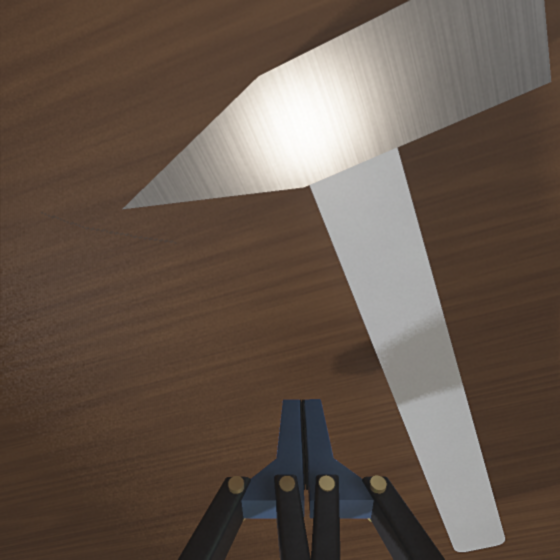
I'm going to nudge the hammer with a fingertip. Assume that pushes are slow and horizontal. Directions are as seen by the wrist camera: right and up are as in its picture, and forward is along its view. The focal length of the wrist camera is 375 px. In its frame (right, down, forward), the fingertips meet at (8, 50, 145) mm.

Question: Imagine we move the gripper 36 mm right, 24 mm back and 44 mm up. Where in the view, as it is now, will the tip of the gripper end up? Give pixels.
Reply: (418, 297)

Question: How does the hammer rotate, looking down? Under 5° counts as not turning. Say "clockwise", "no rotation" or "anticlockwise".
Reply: anticlockwise
